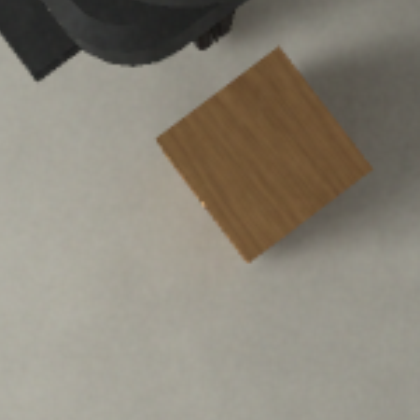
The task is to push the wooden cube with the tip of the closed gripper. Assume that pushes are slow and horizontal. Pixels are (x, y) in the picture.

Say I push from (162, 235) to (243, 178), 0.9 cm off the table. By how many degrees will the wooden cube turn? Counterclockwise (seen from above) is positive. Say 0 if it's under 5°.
0
